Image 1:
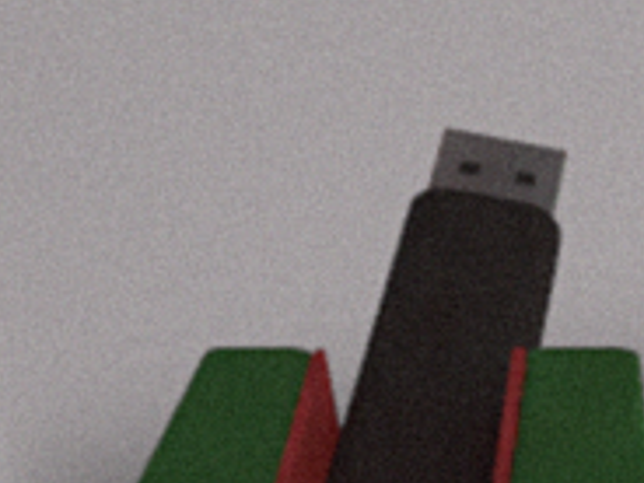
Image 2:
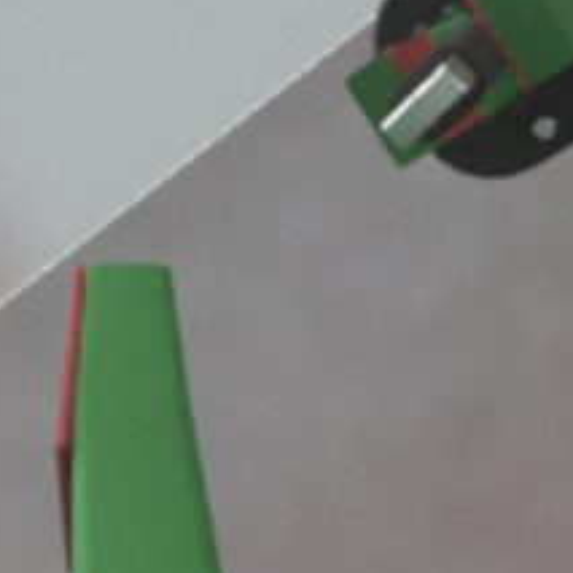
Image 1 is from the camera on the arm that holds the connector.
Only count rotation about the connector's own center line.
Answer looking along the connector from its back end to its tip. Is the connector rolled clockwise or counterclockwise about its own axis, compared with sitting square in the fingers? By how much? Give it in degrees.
11.1 degrees clockwise
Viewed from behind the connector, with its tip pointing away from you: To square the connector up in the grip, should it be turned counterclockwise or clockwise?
counterclockwise
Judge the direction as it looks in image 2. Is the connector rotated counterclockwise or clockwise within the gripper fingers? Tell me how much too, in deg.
11.1 degrees counterclockwise
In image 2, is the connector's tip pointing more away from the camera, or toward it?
toward
